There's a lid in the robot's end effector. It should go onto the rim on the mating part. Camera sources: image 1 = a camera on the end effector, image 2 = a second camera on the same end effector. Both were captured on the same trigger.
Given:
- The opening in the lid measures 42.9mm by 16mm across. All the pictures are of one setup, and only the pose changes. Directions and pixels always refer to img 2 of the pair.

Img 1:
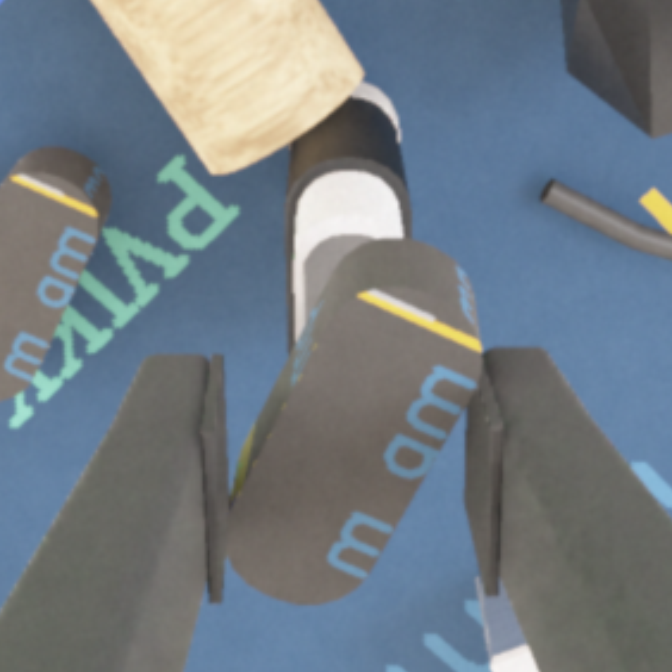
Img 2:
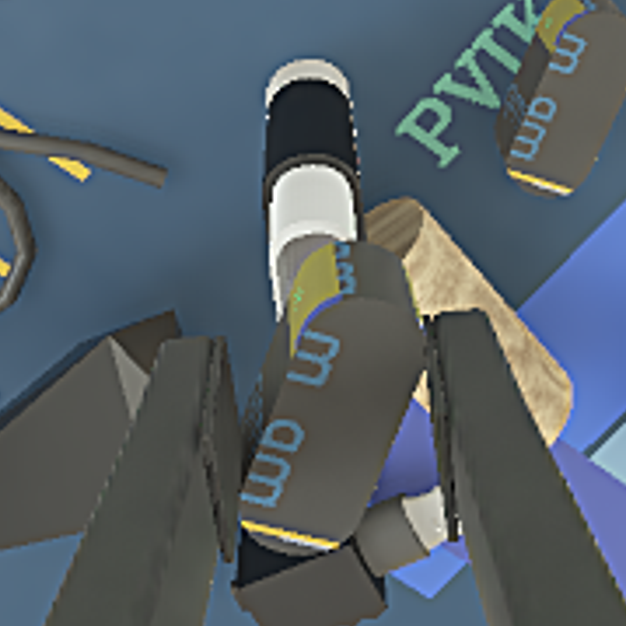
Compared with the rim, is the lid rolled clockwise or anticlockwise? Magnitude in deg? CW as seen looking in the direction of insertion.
26° clockwise

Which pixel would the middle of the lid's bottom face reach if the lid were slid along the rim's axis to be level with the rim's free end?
[322, 324]

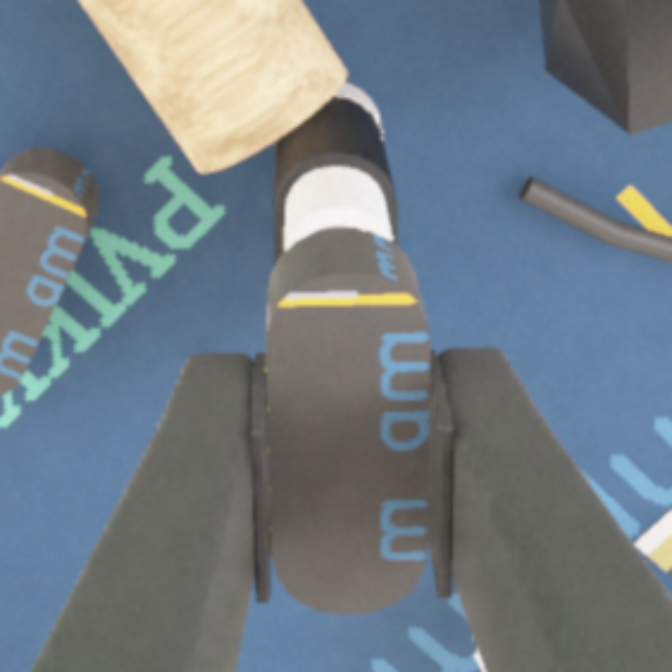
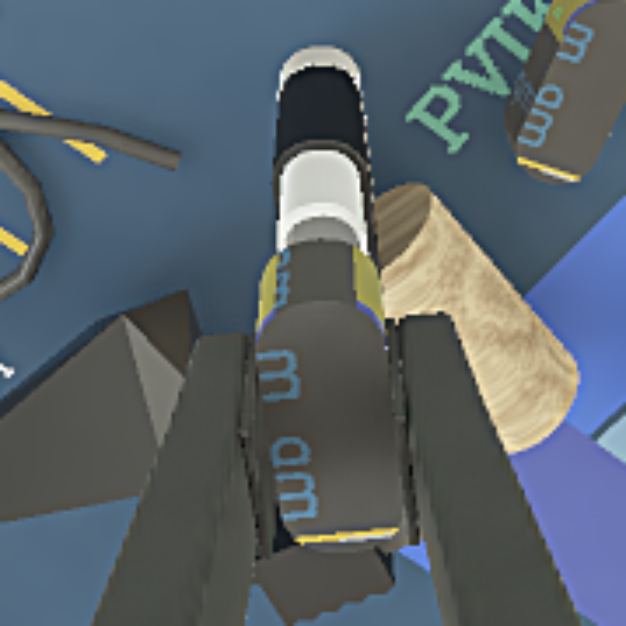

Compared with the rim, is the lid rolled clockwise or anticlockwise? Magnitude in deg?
0°

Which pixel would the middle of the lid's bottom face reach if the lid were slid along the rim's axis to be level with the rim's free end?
[329, 306]

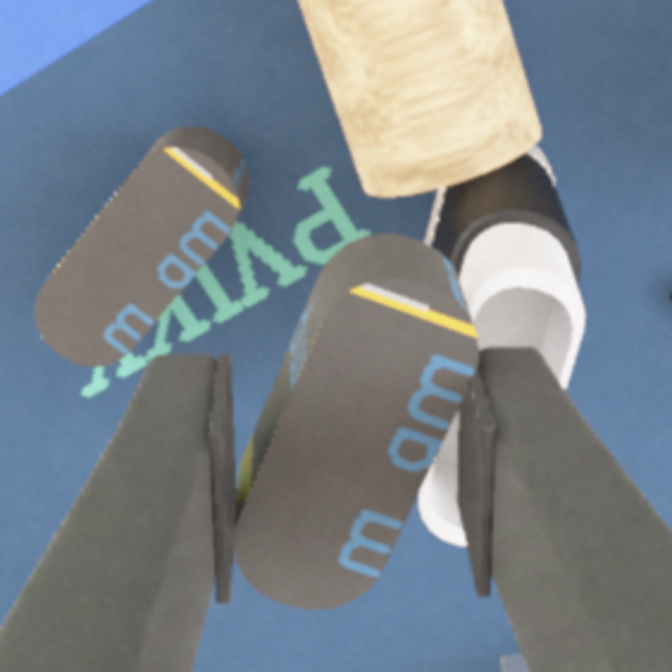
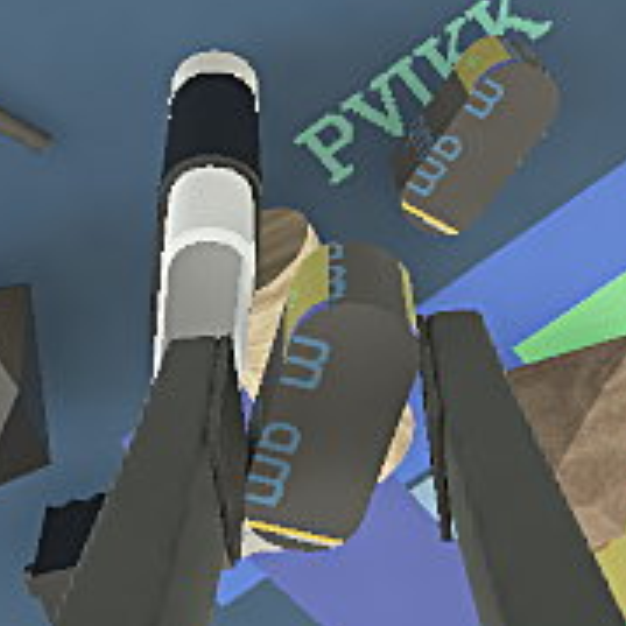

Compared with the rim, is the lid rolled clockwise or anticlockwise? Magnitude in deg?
9° clockwise

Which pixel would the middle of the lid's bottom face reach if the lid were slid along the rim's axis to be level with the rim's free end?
[325, 341]

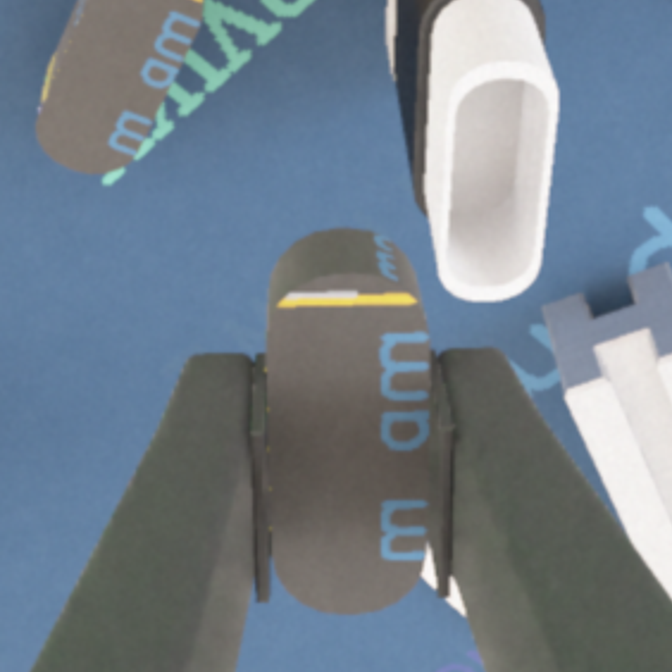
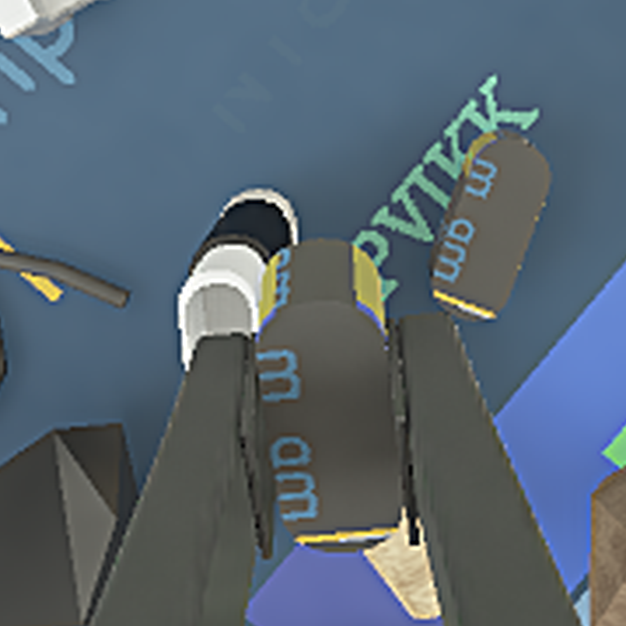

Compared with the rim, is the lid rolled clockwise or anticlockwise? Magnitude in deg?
0°

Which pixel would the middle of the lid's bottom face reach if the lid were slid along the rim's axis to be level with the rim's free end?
[337, 305]
